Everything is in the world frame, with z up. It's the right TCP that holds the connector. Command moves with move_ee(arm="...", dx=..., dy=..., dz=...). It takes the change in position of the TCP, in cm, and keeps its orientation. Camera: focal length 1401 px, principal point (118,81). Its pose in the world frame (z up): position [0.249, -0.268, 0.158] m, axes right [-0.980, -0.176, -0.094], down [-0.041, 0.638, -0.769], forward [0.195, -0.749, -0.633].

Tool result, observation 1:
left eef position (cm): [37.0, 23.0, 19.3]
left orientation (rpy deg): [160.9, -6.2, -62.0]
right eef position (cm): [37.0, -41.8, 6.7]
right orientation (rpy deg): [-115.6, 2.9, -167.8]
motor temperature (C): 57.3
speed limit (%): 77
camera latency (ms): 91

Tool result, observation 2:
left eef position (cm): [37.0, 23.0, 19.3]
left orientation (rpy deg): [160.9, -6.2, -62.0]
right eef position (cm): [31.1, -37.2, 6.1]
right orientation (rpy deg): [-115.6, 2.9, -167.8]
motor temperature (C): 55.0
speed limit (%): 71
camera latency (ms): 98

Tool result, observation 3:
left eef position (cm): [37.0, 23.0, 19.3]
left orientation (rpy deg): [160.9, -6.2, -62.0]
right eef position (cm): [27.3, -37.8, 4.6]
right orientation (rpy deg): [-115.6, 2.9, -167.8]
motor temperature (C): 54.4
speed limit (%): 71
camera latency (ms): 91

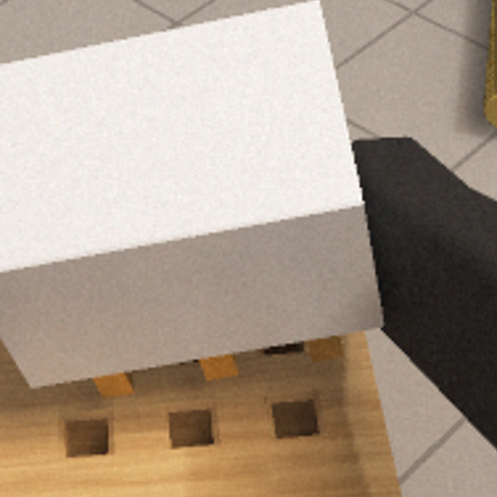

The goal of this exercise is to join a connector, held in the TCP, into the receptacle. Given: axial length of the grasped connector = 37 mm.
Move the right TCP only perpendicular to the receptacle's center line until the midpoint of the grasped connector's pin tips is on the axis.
move_ee(arm="right", dx=0.3, dy=0.4, dz=0.0)
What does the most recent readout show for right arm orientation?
[-115.6, 2.9, -167.8]
